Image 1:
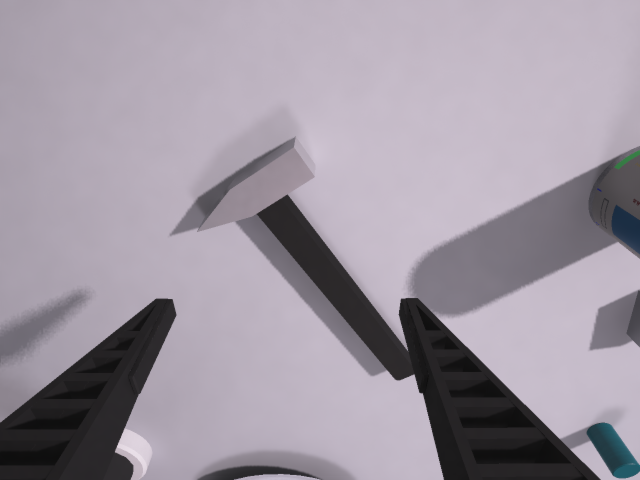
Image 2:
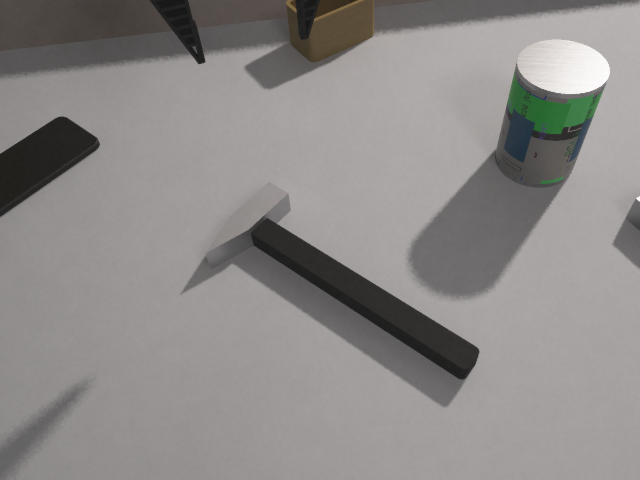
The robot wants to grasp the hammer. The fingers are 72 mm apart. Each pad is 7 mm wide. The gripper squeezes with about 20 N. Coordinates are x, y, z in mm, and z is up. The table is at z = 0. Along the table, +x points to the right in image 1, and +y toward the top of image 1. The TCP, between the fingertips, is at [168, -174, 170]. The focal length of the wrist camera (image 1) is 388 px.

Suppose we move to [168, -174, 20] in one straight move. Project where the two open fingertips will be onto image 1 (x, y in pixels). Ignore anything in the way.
[247, 155] and [358, 155]

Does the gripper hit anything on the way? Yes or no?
No

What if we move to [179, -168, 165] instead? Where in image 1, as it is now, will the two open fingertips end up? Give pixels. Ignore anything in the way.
[211, 282] and [434, 282]

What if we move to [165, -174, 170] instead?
[166, 306] and [390, 306]

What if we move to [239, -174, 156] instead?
[388, 279] and [592, 279]

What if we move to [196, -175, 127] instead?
[275, 240] and [448, 240]

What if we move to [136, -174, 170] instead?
[76, 306] and [301, 306]

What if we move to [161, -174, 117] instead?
[196, 226] and [361, 226]

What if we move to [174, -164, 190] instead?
[165, 327] and [439, 327]

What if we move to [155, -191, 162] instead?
[155, 328] and [354, 328]
